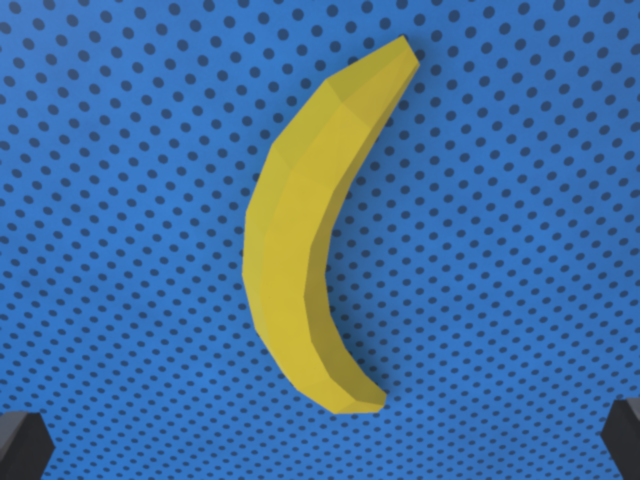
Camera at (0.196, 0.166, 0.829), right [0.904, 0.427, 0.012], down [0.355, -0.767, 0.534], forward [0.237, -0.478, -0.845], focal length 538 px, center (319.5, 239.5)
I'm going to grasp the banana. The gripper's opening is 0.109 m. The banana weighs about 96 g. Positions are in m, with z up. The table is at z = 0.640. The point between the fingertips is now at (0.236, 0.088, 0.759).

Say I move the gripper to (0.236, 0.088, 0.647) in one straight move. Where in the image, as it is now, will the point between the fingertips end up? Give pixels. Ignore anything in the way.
(320, 176)

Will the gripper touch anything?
No.

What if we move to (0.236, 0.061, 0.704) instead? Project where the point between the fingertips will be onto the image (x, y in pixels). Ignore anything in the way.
(284, 329)

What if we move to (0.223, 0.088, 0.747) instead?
(269, 359)

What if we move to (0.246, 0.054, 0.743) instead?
(304, 465)
